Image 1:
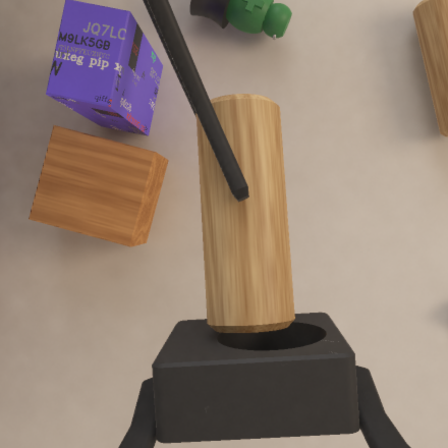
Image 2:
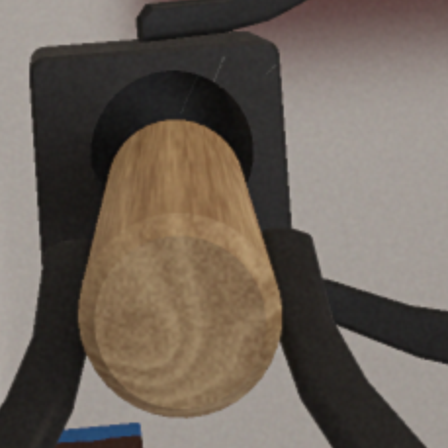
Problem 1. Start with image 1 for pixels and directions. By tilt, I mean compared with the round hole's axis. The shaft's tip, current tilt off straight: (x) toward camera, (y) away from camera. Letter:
x
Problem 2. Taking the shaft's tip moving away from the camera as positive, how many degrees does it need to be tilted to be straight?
7°
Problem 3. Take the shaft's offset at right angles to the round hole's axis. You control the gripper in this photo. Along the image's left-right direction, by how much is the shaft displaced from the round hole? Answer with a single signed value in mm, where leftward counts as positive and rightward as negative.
+5 mm
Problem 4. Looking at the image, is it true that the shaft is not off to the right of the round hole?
Yes
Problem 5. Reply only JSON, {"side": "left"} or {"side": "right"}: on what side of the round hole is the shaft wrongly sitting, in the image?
{"side": "left"}
